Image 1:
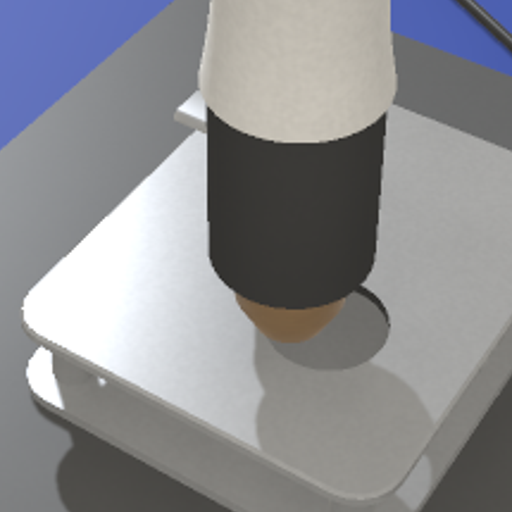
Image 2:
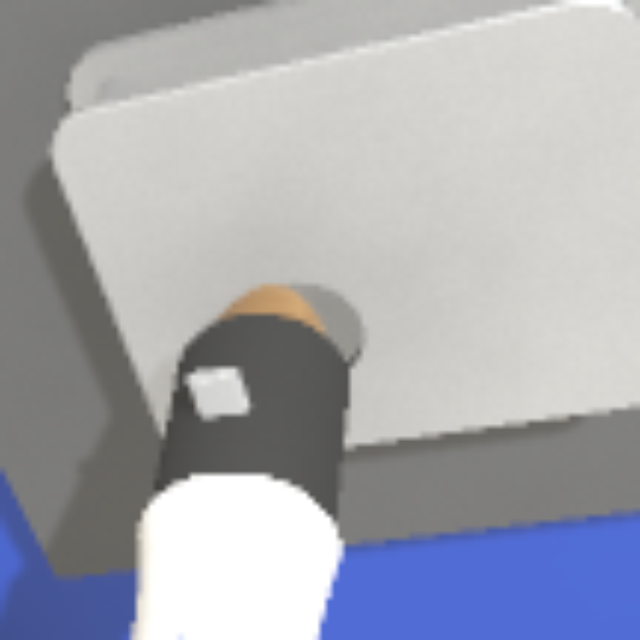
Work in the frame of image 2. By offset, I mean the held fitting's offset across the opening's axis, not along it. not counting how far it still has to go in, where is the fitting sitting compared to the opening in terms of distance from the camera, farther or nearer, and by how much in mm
nearer, 2.8 mm
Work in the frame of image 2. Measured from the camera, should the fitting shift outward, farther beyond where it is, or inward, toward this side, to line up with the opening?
Outward
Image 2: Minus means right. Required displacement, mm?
-3.1 mm
